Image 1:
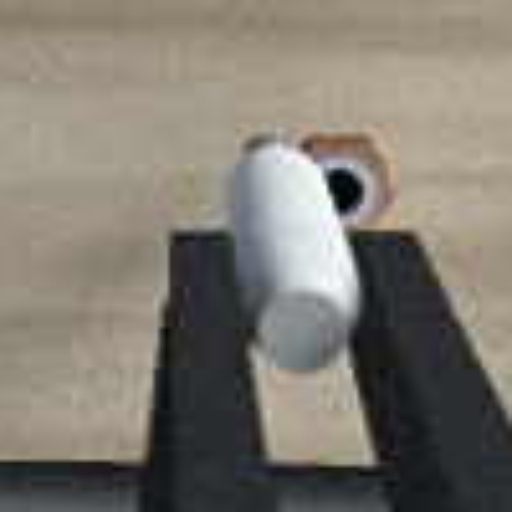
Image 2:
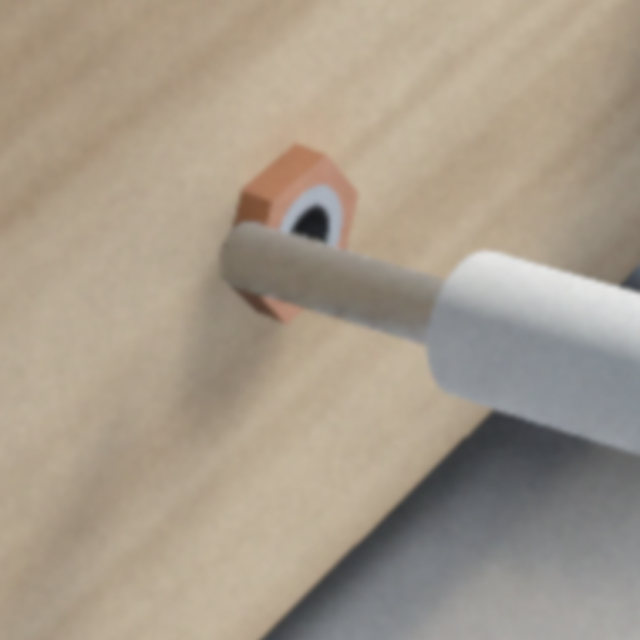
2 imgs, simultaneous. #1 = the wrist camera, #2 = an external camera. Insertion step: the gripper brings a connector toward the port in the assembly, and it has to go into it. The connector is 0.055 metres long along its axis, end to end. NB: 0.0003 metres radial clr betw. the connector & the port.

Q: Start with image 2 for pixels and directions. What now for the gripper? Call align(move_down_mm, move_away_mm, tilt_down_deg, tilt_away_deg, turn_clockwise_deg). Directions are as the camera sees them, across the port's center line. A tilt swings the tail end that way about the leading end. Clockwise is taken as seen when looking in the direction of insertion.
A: align(-2.3, 7.7, 3, 6, 0)
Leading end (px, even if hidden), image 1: (265, 153)
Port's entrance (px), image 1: (339, 192)
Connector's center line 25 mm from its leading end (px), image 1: (279, 217)
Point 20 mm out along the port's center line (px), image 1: (366, 275)
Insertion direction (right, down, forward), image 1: [0.00, -0.29, 0.96]
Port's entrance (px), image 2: (306, 239)
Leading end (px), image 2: (234, 252)
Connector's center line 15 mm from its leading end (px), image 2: (432, 311)
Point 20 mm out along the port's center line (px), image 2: (578, 343)
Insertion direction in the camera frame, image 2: [-0.84, -0.30, 0.45]
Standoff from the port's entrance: 0 mm
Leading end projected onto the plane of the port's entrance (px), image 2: (230, 250)
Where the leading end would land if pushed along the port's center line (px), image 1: (265, 151)
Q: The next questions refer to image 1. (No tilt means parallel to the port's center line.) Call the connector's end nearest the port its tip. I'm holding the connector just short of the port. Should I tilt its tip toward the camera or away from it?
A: Toward the camera.
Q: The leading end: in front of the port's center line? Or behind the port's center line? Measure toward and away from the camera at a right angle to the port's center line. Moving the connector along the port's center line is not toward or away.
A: In front
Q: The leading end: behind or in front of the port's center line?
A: In front
